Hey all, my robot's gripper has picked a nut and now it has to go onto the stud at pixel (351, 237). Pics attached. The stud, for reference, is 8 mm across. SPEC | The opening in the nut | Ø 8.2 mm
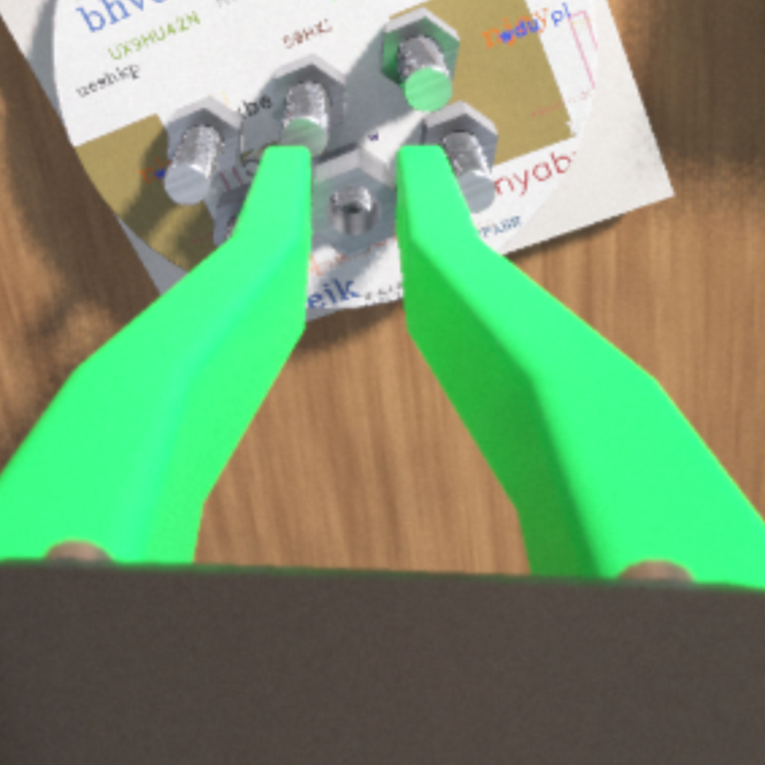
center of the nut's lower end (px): (353,190)
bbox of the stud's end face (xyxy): [328, 217, 374, 257]
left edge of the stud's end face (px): (328,237)
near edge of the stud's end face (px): (350,217)
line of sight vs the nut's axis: 27°
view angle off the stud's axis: 30°
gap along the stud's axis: 3 mm
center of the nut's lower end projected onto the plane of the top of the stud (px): (353,181)
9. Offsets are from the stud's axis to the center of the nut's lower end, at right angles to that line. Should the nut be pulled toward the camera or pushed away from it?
pushed
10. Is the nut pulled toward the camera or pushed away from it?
pulled
